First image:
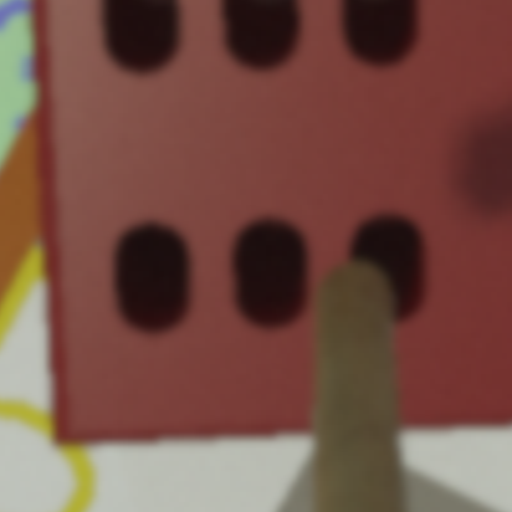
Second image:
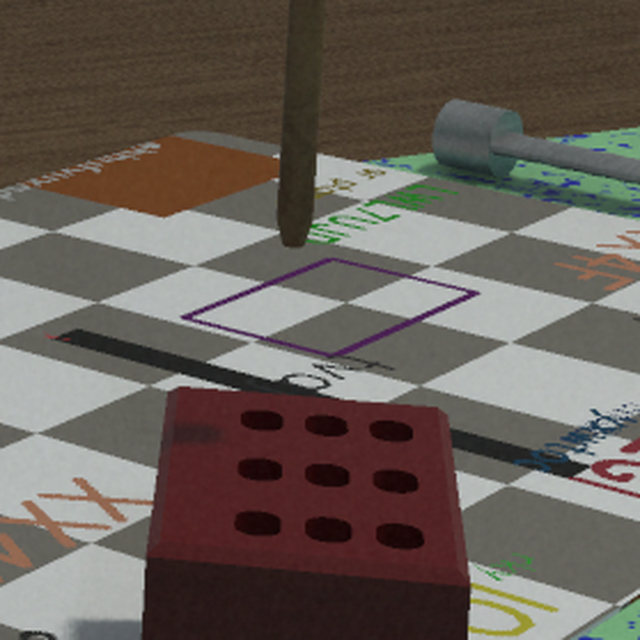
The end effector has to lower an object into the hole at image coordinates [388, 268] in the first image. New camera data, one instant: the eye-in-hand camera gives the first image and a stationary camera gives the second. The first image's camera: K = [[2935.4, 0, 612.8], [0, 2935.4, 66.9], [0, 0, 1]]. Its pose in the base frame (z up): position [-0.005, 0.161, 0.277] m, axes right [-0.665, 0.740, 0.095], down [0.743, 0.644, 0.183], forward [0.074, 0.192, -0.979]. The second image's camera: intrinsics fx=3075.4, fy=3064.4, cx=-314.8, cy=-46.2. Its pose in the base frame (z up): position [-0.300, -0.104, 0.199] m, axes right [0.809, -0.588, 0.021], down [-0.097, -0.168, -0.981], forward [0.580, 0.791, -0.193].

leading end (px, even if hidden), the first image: (353, 305)
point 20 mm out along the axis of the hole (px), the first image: (393, 334)
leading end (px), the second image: (293, 243)
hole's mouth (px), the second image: (262, 420)
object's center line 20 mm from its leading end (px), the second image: (301, 113)
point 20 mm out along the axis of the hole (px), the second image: (269, 295)
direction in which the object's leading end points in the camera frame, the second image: [-0.02, 0.98, 0.19]
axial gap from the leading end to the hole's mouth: 29.9 mm
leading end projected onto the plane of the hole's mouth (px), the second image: (281, 433)
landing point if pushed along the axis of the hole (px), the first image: (350, 210)

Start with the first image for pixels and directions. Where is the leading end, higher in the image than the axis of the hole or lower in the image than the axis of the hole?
higher

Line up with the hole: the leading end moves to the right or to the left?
right

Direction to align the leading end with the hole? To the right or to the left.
right
